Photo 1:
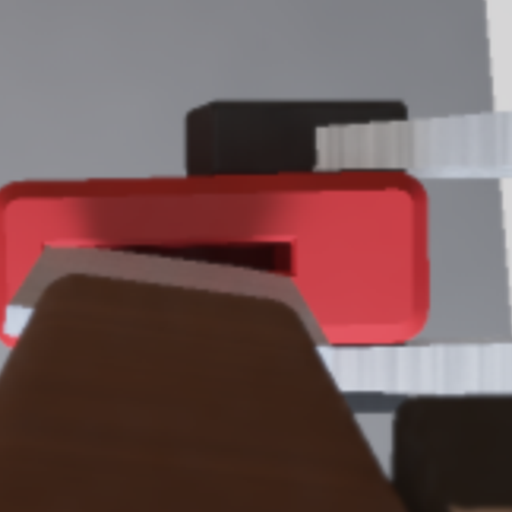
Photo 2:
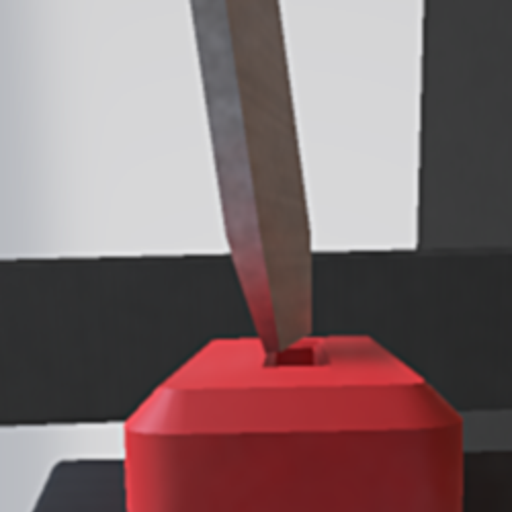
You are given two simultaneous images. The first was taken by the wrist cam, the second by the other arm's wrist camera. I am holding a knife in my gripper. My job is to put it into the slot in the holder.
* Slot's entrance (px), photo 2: x=295, y=351
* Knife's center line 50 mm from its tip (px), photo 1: x=168, y=337
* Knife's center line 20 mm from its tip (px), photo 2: x=251, y=69
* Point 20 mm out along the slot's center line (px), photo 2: x=290, y=74
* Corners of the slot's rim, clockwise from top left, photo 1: x=46, y=246, x=291, y=240, x=292, y=271, x=47, y=277
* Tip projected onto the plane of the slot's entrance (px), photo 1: x=167, y=263
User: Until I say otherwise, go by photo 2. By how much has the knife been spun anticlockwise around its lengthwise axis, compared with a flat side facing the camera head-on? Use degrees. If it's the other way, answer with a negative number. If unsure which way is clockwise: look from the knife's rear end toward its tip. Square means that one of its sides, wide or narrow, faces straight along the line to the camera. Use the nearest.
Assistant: -9
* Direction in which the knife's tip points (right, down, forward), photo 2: [0.15, 0.97, 0.19]
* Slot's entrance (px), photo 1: x=169, y=259
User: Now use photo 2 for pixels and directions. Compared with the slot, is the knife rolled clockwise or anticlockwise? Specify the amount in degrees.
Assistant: Clockwise, 9°
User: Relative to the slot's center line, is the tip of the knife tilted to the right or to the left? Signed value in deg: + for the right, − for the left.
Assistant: 7
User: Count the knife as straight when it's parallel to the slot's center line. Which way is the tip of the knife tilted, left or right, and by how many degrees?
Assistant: Right, 7 degrees
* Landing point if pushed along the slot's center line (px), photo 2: x=290, y=351
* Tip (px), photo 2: x=290, y=342
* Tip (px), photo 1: x=167, y=263
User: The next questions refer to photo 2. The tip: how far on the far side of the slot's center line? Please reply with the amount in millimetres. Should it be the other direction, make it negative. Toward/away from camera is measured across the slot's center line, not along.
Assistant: 0.2
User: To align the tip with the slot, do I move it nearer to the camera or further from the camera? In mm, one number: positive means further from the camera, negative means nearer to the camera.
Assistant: -0.2
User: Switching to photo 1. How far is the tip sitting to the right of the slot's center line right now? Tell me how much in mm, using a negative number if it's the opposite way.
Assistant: -0.2
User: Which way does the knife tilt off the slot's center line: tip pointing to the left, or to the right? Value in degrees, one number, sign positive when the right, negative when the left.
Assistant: 0
